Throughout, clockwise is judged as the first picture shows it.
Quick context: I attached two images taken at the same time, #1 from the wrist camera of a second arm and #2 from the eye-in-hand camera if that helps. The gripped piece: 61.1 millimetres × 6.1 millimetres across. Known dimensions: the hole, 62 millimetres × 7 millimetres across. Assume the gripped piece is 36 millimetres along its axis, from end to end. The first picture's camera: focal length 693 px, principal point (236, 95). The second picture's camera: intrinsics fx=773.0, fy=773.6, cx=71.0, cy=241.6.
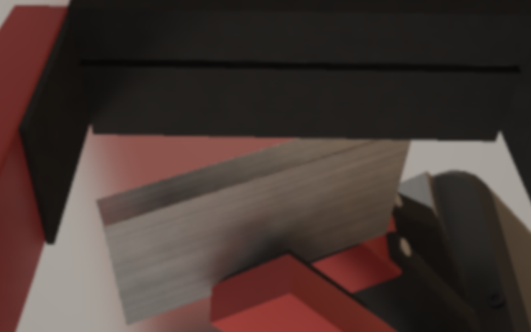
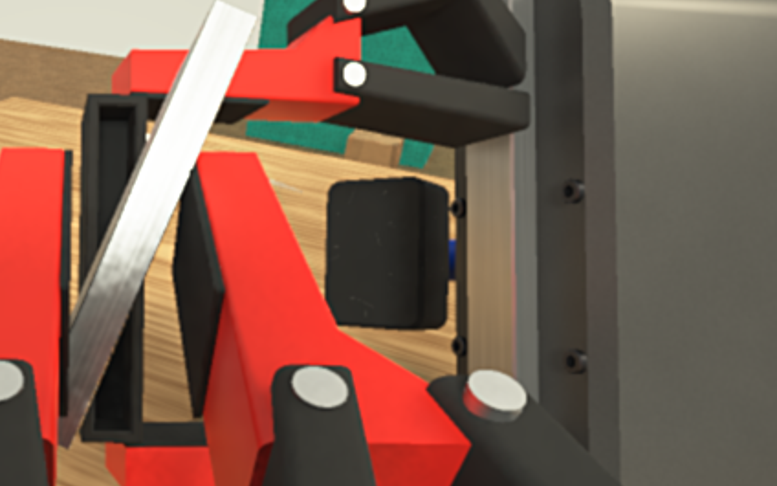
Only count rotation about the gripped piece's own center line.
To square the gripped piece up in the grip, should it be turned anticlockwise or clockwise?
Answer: clockwise
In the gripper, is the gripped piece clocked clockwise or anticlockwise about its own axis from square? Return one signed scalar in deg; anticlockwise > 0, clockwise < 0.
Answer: 23
